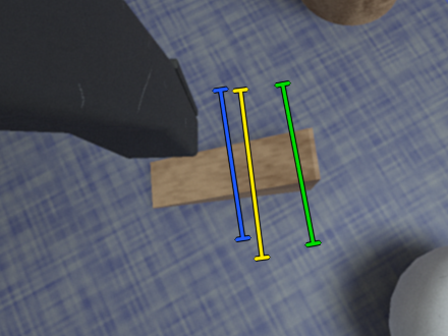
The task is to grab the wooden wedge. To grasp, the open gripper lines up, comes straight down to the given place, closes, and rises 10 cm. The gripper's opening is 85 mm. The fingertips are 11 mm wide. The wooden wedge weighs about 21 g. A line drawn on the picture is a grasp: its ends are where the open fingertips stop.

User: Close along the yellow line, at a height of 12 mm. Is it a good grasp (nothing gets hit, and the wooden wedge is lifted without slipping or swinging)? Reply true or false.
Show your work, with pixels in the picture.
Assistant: Open fingertips: (240, 90) and (262, 257)
Way in: clear.
The fingers overlap it by 12 mm from their tips.
Width at the pads: 23 mm
Once gripped, the pads press on it head-on.
Weight: about 21 g
Center of mass: (251, 170), 1 mm horizontally from the middle of where it's gripped
The pads can hold that.
Answer: true
